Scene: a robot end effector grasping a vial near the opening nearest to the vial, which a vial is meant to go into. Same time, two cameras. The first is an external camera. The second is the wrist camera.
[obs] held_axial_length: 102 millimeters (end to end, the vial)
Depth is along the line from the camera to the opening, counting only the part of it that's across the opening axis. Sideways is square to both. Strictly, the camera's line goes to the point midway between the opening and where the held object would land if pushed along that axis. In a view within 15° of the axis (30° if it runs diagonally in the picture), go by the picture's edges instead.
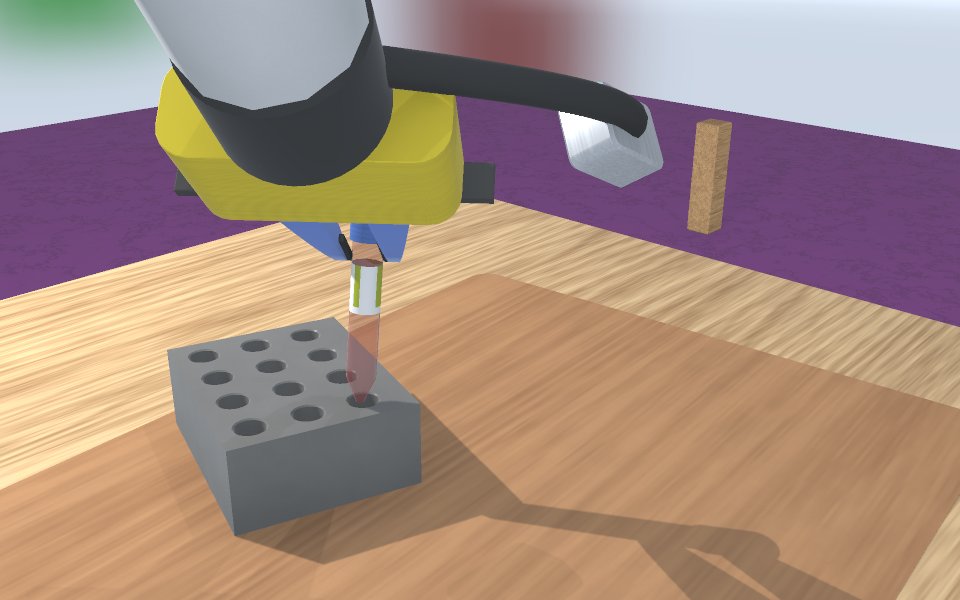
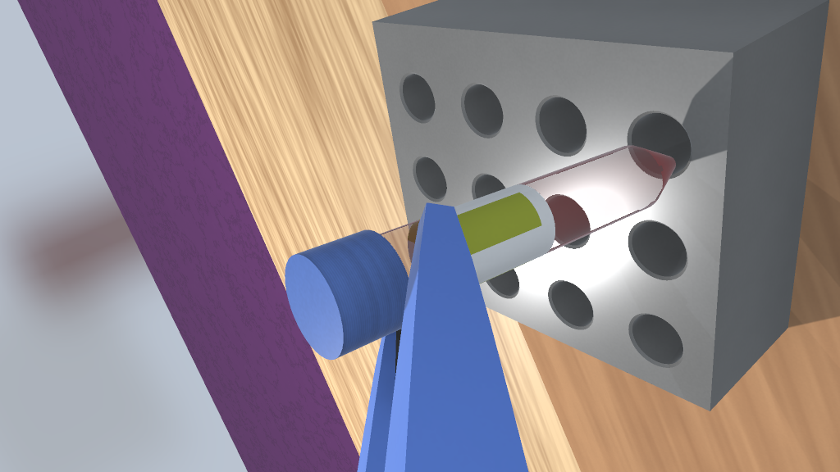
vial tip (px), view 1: (359, 401)
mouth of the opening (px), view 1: (363, 399)
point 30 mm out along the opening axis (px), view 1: (361, 348)
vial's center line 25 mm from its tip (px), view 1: (362, 356)
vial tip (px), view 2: (668, 163)
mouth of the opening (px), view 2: (658, 145)
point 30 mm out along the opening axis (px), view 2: (585, 191)
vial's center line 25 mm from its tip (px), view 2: (604, 189)
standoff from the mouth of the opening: 1.6 mm
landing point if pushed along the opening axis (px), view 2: (672, 161)
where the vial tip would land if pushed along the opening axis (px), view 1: (360, 404)

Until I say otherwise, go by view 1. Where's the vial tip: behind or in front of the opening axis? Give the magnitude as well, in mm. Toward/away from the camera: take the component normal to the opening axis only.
4.9 mm in front

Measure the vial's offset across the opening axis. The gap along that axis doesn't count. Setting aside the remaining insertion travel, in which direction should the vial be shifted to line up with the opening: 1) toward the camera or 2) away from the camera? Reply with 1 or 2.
2

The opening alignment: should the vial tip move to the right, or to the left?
right

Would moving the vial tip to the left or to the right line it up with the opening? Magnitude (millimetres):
1.8 mm right

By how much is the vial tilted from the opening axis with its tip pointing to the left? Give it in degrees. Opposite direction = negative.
5

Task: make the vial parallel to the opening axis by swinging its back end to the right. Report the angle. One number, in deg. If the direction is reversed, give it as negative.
-5

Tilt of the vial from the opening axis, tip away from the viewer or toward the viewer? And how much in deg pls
5 degrees toward

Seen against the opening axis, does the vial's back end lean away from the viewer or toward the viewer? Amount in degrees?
5 degrees away

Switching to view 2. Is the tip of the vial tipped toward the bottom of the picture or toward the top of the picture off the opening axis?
down
